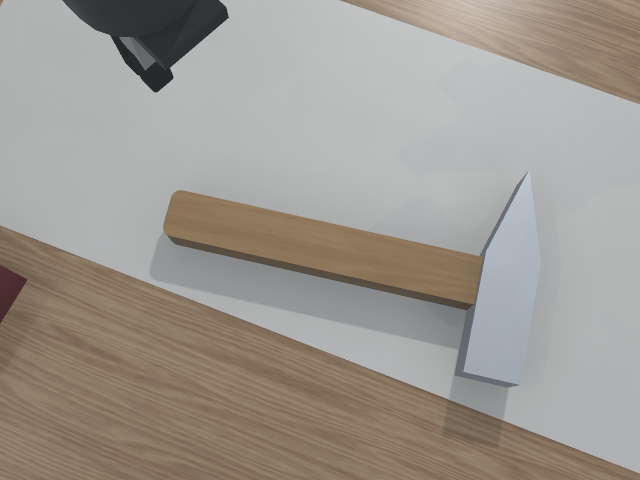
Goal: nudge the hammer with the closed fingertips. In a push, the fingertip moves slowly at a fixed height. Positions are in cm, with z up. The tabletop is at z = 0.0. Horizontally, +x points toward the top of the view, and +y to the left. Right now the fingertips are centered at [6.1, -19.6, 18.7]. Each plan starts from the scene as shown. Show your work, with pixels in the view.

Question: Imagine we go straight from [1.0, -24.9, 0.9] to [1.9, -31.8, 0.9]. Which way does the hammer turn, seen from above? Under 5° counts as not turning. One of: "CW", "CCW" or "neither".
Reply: Center of mass: [484, 291]
Path: [307, 293] to [430, 278]
Looking along the push, its line passes 1.2 cm left of the center of mass.
Pushing on the left turns it clockwise.
Answer: CW

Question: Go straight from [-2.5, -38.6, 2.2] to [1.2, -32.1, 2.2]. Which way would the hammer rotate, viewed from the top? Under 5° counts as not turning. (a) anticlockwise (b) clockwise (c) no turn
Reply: Center of mass: [484, 291]
Path: [566, 354] to [441, 286]
Looking along the push, its line passes 1.1 cm left of the center of mass.
Pushing on the left turns it clockwise.
Answer: b

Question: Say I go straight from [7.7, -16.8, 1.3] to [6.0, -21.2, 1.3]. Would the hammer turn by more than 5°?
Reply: Center of mass: [484, 291]
Path: [165, 176] to [242, 204]
Looking along the push, its line passes 0.1 cm right of the center of mass.
That leaves almost no lever to turn it.
Answer: No
